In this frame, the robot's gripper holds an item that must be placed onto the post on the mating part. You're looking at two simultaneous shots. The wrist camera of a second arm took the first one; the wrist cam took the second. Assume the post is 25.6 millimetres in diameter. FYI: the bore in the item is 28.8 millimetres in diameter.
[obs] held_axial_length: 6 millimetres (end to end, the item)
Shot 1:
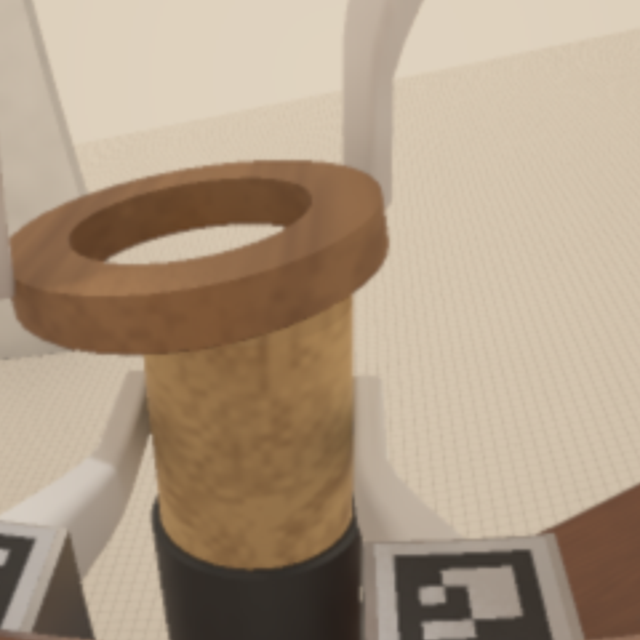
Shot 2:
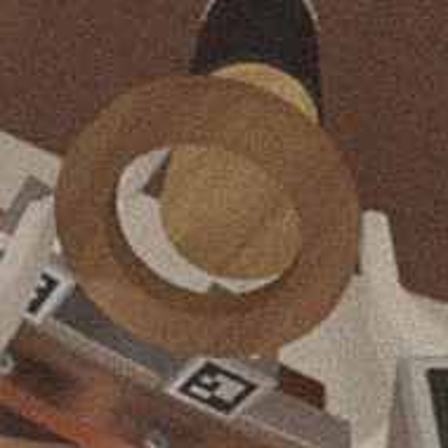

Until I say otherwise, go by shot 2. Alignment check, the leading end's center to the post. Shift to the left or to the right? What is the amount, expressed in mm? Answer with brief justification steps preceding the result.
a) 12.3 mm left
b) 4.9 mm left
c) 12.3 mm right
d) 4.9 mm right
Leading end at [209, 215], post at [241, 217]
Gap along the axis ≈ 3.7 mm
Pushed straight on, it lands at [211, 202]
Its miss has a component of 31.6 px to the left
Scale that way ≈ 6.51 px/mm
Offset = 31.6 / 6.51 = 4.9 mm
=> d
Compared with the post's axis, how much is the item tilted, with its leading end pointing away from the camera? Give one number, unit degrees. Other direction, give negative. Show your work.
Leading end at [209, 215]
10 mm back along its center line: [195, 248]
If it were straight, that would be at [203, 254]
The difference has a component of 4.4 px nearer to the camera
At about 5.67 px/mm, that's 4.4 / 5.67 = 0.8 mm
Its rear end leans asin(0.8 / 10) = 5° that way, so its leading end points further from the camera
=> 5
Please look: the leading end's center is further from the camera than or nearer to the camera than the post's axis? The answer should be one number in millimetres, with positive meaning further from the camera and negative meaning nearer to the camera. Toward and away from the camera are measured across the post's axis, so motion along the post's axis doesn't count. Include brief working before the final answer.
Shot 2: leading end at [209, 215], post at [241, 217]
Shot 1: leading end at [199, 267], post at [245, 296]
Let g be the gap along the axis, d the offset away from shot 2's camera, and s the offset to the right in shot 2
s ≈ -4.9 mm
In shot 2 it looks 0.2 mm out along the axis: 0.56 g + 0.83 d + 0.03 s = 0.2
In shot 1 it looks 3.5 mm out along the axis: 0.91 g - 0.4 d + 0.15 s = 3.5
Solving: g = 3.7 mm, d = -2.1 mm
=> -2.1
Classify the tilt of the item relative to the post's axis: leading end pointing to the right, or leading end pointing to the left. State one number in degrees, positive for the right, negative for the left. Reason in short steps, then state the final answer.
Leading end at [209, 215]
10 mm back along its center line: [195, 248]
If it were straight, that would be at [203, 254]
The difference has a component of 8.4 px to the left
At about 7.24 px/mm, that's 8.4 / 7.24 = 1.2 mm
Its rear end leans asin(1.2 / 10) = 7° that way, so its leading end points to the right
=> 7
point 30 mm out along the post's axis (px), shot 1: [238, 44]
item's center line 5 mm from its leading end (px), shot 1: [191, 228]
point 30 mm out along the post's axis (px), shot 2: [229, 348]
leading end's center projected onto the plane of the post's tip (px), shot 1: [201, 296]
